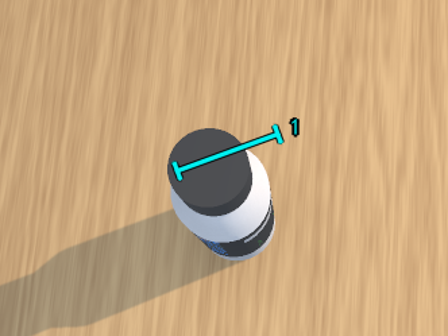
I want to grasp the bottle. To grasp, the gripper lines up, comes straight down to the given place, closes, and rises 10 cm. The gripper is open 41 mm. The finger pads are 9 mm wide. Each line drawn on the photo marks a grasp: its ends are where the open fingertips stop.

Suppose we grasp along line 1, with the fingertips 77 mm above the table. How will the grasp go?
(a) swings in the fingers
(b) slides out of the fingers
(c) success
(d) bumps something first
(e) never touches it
d
